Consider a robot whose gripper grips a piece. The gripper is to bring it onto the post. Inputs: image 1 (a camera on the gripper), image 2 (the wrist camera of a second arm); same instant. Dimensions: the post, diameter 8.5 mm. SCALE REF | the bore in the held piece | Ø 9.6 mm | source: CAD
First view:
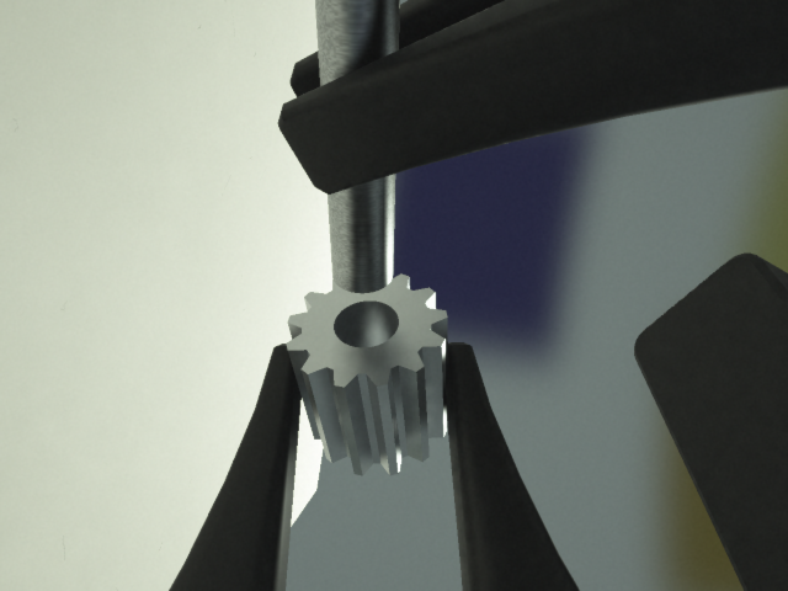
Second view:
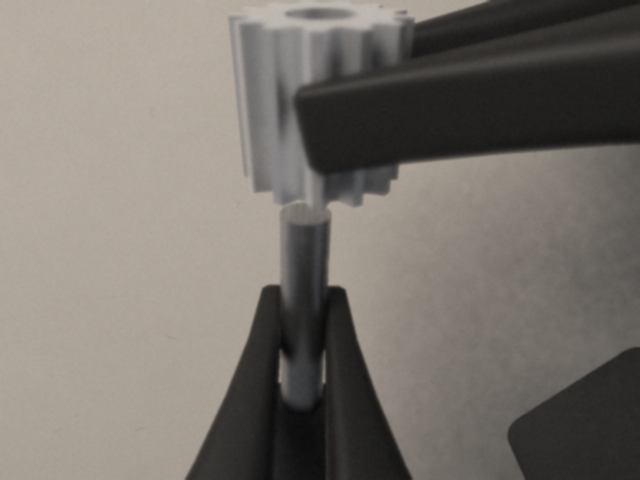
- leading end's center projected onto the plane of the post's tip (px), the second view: (319, 214)

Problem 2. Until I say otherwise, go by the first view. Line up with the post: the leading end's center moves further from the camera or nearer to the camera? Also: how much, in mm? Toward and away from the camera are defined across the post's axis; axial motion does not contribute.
further, 2 mm

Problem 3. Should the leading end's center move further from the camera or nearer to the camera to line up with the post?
further
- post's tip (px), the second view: (305, 213)
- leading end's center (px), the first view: (366, 323)

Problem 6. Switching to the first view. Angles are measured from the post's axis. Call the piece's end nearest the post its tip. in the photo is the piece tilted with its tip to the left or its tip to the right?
left
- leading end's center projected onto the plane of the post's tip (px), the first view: (365, 283)
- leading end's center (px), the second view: (321, 171)
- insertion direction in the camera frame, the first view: [0.02, -0.76, -0.65]
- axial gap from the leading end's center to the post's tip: 7 mm
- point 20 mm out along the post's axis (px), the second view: (308, 87)
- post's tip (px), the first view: (362, 273)

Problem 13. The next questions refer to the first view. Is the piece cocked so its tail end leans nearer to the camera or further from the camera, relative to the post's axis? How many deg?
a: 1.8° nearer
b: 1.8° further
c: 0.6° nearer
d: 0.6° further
b

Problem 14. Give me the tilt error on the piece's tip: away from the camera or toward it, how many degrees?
Toward the camera, 1.8°

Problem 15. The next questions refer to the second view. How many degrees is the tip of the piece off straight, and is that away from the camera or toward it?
5.4°, away from the camera

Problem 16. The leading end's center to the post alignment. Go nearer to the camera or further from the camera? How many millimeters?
0 mm
